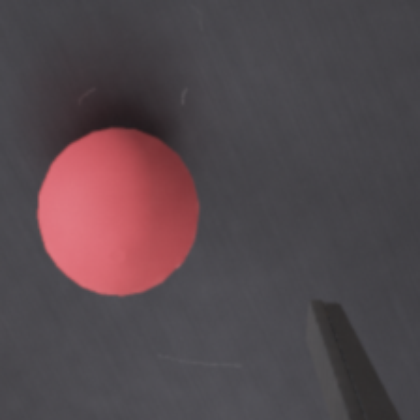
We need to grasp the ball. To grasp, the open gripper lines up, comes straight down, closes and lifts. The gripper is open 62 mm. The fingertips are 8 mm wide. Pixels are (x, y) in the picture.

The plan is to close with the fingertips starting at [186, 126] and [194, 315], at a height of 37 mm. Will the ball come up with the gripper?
No.
